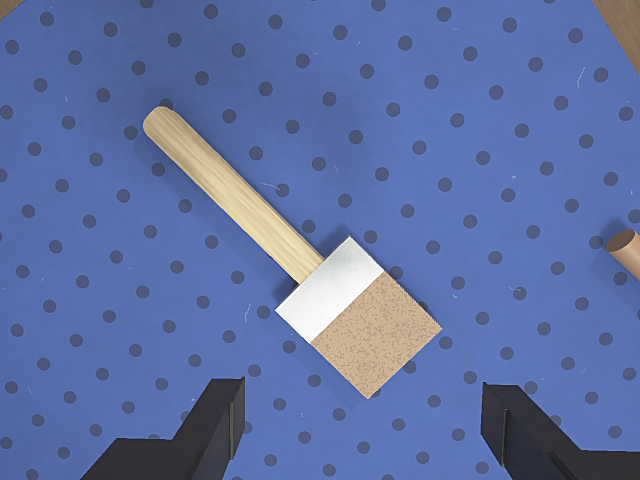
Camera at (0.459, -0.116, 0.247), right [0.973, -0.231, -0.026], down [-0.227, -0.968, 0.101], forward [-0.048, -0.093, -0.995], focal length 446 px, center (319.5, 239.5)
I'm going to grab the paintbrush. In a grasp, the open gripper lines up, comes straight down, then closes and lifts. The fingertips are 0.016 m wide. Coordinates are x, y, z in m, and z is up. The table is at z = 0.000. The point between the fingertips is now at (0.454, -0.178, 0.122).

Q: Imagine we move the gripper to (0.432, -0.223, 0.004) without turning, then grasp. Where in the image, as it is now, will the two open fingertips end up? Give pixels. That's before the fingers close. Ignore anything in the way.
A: (266, 387) and (388, 390)

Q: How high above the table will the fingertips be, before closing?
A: 0.004 m

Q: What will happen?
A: It slips out as the fingers close.

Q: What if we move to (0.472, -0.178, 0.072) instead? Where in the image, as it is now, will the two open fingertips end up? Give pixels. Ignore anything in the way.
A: (311, 335) and (483, 338)
